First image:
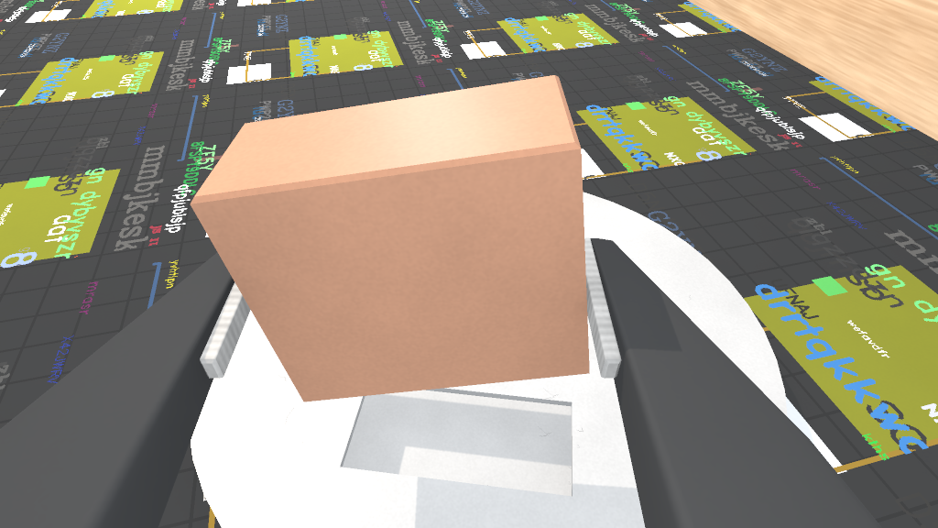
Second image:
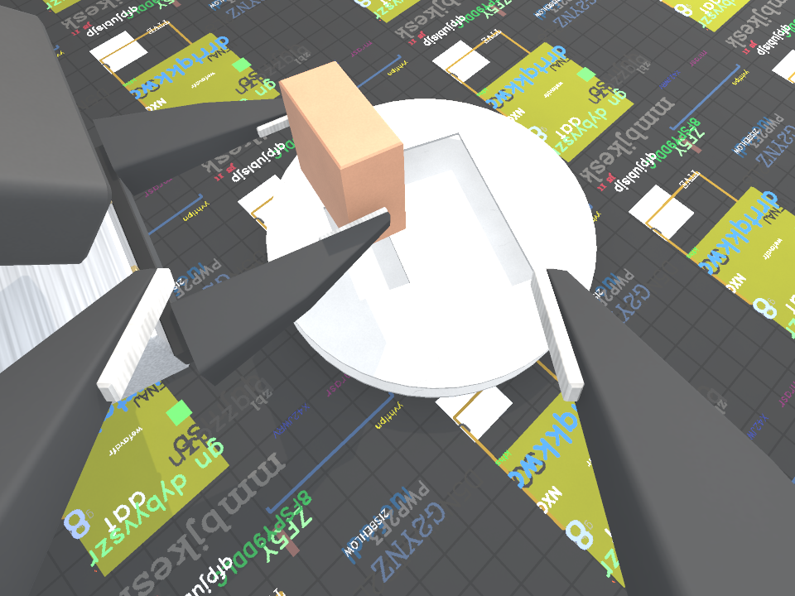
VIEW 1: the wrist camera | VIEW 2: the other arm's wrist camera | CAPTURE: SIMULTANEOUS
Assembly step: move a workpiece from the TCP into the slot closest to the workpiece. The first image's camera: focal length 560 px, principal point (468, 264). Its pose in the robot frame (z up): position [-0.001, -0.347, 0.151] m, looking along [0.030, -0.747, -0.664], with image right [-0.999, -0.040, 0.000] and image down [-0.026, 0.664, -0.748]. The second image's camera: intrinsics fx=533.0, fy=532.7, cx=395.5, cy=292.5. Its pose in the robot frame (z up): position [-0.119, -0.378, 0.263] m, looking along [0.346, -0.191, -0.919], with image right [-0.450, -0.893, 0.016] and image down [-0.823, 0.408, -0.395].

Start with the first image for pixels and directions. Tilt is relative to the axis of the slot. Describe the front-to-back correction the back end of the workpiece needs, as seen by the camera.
Leaning toward the camera

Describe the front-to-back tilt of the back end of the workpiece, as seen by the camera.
Leaning away from the camera

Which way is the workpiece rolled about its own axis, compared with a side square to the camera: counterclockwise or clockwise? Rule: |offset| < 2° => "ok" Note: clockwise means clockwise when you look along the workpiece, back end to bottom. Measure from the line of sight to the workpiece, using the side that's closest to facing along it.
clockwise

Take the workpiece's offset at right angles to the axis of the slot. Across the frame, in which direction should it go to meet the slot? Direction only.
right

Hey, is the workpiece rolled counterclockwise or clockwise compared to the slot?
counterclockwise

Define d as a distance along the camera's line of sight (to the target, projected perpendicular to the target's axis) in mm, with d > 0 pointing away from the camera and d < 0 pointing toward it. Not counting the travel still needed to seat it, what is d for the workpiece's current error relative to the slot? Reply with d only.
-3.7

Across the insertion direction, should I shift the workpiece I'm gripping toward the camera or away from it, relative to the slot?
I should shift it away from the camera.

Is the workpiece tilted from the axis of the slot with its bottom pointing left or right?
right
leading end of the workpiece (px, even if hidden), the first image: (445, 342)
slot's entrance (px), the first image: (461, 433)
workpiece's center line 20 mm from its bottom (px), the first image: (425, 269)
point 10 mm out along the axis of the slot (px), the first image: (461, 410)
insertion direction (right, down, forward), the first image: [0.00, 0.75, 0.66]
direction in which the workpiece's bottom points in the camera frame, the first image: [0.16, 0.76, 0.63]
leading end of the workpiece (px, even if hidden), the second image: (351, 198)
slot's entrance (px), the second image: (365, 244)
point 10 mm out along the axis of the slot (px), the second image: (364, 234)
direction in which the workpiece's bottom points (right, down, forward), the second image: [0.04, 0.53, 0.85]
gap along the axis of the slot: 40.6 mm
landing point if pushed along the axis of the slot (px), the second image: (356, 242)
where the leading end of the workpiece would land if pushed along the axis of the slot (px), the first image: (450, 446)

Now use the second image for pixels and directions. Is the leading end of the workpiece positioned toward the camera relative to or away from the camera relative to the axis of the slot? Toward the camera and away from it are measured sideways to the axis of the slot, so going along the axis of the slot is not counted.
away
